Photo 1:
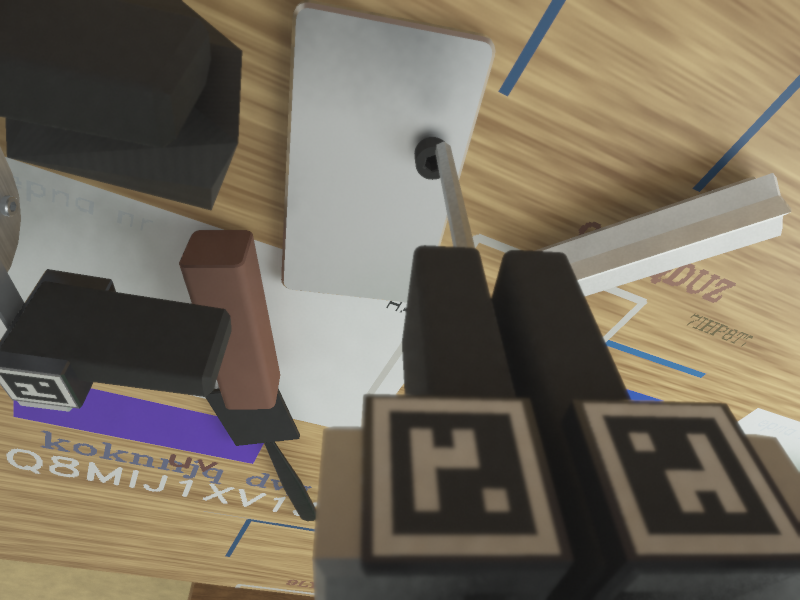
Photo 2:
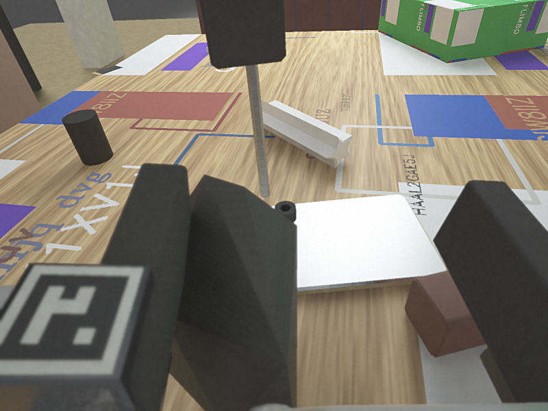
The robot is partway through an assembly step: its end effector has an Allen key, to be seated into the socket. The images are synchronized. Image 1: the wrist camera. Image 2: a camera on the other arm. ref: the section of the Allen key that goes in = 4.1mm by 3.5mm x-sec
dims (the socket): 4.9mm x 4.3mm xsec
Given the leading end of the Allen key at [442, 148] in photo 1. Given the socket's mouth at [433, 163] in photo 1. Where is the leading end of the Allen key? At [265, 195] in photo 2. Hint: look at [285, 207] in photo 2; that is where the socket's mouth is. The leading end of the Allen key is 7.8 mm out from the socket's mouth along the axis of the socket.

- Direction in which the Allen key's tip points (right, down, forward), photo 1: [-0.04, -0.67, 0.74]
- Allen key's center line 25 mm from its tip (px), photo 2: [259, 144]
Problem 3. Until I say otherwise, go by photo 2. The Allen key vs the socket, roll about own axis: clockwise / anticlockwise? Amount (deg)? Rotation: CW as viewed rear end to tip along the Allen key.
5° anticlockwise
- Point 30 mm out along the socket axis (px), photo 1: [444, 226]
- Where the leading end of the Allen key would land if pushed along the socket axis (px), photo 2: [266, 209]
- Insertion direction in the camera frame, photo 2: [0.07, 0.77, 0.63]
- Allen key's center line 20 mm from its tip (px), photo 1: [451, 189]
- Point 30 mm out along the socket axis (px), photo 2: [281, 148]
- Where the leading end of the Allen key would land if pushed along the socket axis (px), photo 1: [439, 135]
